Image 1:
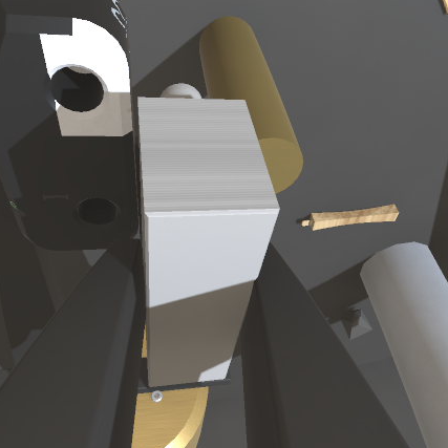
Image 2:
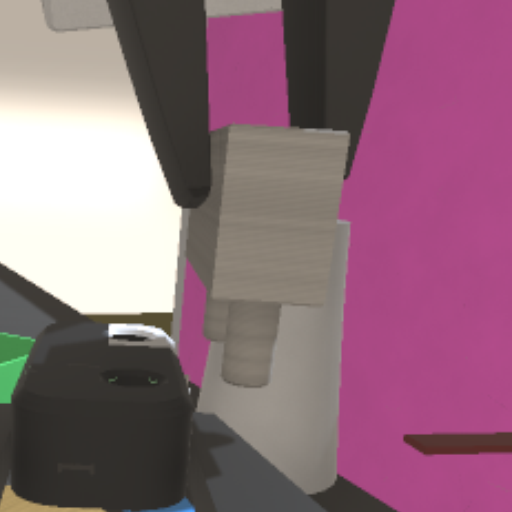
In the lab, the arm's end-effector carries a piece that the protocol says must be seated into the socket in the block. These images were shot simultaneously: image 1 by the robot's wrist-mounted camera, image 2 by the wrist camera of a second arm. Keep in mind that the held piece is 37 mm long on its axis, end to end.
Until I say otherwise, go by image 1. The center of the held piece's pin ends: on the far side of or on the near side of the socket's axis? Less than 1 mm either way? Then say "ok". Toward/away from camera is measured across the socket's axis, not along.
ok
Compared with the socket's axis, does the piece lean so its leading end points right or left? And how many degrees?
Left, 1°
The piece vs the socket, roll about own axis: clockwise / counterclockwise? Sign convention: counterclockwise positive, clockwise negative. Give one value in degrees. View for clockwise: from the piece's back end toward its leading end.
-1
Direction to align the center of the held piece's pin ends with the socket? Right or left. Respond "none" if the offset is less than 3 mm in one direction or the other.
Left
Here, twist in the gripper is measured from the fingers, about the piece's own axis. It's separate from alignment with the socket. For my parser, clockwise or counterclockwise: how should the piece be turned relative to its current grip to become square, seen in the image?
counterclockwise
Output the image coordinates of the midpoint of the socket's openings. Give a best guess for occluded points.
(88, 162)
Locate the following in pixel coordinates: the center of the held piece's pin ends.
(176, 166)
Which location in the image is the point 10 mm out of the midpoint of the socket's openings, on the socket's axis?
(85, 197)
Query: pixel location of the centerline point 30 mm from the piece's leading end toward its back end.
(192, 284)
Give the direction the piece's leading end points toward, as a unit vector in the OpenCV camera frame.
[-0.16, -0.77, 0.61]
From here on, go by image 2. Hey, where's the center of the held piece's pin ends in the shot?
(232, 358)
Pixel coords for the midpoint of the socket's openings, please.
(131, 353)
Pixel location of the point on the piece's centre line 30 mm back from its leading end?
(253, 180)
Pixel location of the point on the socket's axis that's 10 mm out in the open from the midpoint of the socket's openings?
(134, 297)
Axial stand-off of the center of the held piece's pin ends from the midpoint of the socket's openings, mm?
0 mm
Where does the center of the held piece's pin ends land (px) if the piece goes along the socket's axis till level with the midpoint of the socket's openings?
(232, 359)
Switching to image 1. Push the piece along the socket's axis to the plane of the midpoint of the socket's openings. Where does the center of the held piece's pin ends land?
(176, 165)
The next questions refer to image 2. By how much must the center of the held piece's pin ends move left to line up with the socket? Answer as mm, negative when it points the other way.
18
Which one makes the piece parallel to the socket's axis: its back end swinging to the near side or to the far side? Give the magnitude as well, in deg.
0°
